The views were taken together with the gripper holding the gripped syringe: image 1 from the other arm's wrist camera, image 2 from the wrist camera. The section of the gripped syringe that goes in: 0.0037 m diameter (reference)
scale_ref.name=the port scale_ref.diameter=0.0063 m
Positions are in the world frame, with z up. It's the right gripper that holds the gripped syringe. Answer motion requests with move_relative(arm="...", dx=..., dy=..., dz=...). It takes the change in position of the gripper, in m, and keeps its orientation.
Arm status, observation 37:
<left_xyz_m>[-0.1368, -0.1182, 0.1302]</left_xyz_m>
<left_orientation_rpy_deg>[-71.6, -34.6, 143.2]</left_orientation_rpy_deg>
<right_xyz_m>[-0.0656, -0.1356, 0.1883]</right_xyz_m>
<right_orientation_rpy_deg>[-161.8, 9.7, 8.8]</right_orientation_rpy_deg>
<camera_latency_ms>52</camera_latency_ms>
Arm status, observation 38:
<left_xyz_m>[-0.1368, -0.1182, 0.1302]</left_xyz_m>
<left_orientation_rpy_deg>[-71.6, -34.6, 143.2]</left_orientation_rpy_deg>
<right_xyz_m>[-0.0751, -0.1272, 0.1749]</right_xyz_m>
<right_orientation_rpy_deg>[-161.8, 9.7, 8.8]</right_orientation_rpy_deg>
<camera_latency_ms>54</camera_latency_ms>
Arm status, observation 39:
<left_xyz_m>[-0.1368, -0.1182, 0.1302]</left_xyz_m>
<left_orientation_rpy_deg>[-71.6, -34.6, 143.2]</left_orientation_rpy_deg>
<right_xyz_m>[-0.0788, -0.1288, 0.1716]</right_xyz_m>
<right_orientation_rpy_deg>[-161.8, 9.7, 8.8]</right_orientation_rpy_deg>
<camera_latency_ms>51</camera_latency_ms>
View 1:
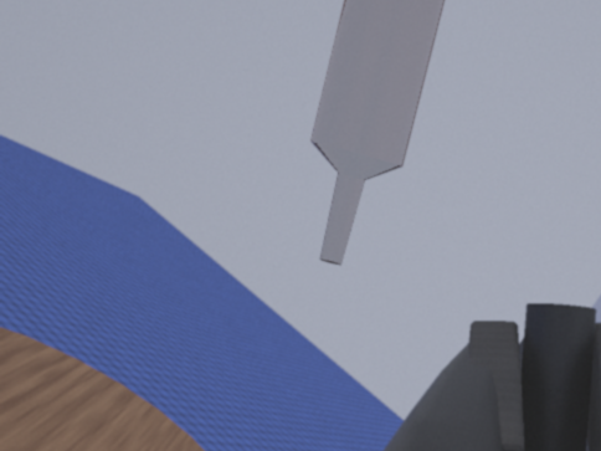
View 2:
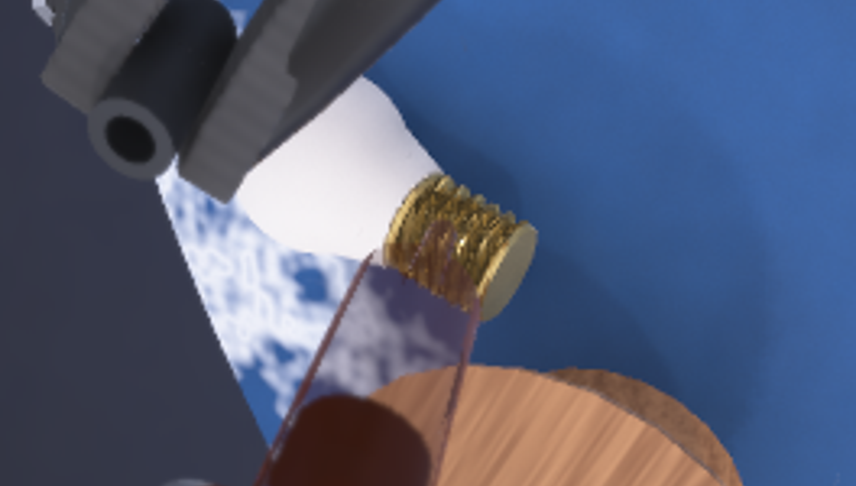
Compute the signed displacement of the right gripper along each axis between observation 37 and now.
[-0.0132, 0.0068, -0.0167]
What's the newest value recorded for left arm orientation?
[-71.6, -34.6, 143.2]
